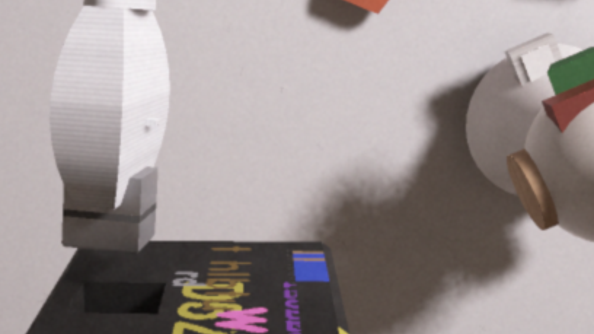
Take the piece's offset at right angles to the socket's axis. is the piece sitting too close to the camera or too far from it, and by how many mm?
too far from the camera, 4.6 mm

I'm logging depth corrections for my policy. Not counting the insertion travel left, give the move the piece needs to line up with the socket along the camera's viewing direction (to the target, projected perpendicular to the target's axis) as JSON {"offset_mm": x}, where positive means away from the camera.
{"offset_mm": -4.6}

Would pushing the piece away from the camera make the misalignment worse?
Yes

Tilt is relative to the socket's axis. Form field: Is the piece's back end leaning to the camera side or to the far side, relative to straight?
The back end leans 4° to the far side.

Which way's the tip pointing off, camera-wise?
Toward the camera.

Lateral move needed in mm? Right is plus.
0.8 mm

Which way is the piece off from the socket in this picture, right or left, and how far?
Left, 0.8 mm

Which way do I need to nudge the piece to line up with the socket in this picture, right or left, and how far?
Right, 0.8 mm

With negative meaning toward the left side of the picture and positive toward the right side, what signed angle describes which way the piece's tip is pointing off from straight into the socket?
-5°

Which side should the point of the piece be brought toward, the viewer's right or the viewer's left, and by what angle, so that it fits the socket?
The viewer's right, 5°
